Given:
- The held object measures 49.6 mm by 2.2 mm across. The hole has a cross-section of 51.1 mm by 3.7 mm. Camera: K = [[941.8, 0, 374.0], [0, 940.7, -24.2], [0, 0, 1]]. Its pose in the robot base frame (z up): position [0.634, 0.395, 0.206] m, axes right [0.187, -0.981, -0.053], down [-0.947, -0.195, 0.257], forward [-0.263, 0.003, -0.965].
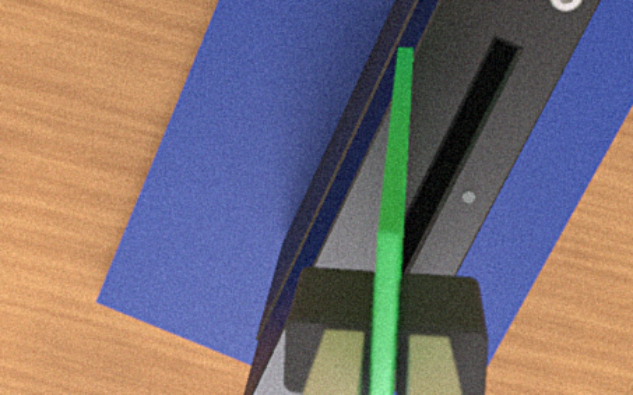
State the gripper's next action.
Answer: Roll the held object 21° clockwise, as seen from its rear end. Shift the held object 6.3 mm right and 1.1 mm to the near side. Then guide it straight in.
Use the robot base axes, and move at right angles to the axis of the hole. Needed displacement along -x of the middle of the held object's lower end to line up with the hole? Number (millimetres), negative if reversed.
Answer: -2.2
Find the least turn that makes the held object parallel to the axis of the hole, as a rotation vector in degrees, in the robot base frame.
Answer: [0, 1, 0]
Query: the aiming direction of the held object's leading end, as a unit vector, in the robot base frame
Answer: [0.02, -0.01, -1.00]
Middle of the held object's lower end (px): (398, 194)
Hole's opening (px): (438, 183)
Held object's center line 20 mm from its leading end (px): (392, 267)
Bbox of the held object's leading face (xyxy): [384, 47, 413, 329]
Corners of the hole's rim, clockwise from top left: (496, 40), (518, 50), (384, 313), (364, 305)
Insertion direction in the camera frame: [0.05, -0.26, 0.96]
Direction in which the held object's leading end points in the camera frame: [0.06, -0.28, 0.96]
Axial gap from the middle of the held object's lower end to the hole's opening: 2.1 mm
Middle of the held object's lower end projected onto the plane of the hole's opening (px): (398, 188)
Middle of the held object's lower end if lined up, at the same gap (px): (438, 189)
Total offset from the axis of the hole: 6.4 mm
